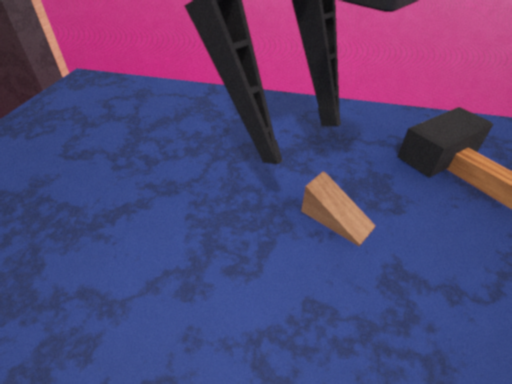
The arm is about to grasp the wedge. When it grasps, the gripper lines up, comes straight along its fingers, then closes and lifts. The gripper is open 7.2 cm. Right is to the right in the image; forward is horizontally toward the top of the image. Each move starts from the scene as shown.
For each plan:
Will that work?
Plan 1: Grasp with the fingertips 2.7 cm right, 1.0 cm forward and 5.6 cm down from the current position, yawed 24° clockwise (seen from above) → No
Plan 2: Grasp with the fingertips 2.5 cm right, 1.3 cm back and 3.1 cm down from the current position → No
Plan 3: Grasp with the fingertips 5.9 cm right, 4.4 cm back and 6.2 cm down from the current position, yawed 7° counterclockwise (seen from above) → Yes
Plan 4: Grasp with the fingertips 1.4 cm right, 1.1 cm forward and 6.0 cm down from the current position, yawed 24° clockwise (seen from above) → No
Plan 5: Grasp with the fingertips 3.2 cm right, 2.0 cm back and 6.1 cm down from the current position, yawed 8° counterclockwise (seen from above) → Yes
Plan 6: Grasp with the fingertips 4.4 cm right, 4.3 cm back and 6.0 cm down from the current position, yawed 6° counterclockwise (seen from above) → Yes
